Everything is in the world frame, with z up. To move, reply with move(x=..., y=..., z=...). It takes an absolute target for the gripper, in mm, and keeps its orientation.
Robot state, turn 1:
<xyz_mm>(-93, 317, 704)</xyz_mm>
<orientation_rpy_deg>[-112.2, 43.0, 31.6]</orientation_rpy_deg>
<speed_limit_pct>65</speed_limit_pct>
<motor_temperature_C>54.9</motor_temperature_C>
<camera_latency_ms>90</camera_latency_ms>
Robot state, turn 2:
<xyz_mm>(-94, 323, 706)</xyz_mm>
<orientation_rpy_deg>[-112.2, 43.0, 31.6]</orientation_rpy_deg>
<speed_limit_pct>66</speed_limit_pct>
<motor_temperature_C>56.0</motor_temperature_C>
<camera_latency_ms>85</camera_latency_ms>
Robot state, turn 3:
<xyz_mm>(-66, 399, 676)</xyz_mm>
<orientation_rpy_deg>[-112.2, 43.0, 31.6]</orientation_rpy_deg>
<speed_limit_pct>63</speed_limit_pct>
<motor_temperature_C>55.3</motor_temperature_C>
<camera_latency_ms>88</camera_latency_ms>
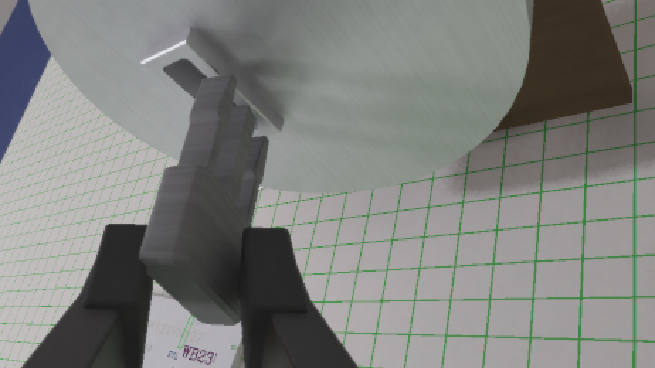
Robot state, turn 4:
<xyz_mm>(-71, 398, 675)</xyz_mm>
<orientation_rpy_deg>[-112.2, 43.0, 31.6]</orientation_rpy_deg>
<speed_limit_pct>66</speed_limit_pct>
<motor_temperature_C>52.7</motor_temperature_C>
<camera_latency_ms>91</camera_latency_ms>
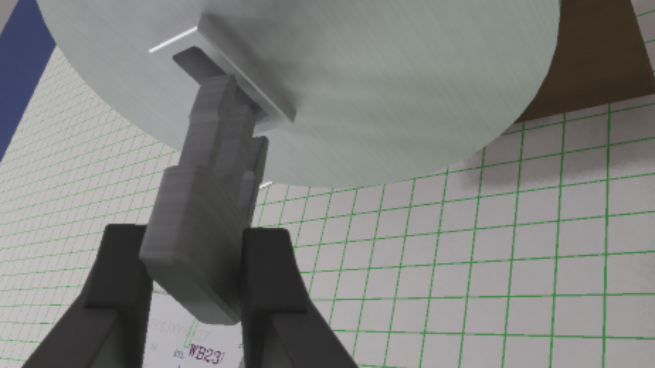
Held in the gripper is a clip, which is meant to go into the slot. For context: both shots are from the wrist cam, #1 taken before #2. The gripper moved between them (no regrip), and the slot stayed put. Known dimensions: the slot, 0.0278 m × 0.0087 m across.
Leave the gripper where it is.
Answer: move(x=-71, y=398, z=675)
